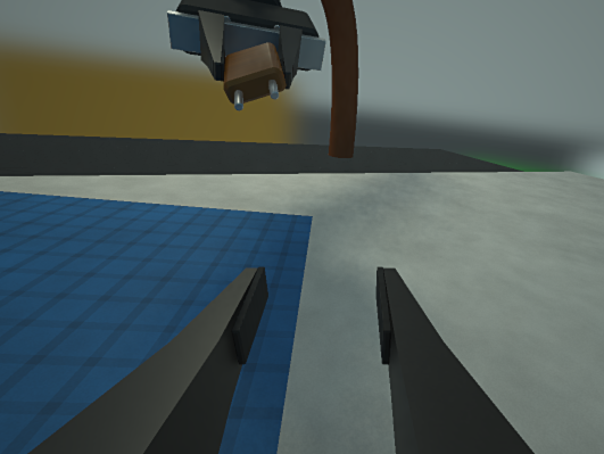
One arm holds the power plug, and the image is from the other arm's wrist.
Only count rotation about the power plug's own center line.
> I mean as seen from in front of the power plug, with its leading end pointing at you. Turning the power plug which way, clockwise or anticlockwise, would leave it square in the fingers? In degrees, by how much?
clockwise, 25°

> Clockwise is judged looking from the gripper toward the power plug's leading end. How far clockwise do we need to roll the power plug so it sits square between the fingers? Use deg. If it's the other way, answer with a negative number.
-25

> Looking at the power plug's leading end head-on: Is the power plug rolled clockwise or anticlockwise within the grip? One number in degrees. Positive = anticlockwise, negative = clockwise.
25
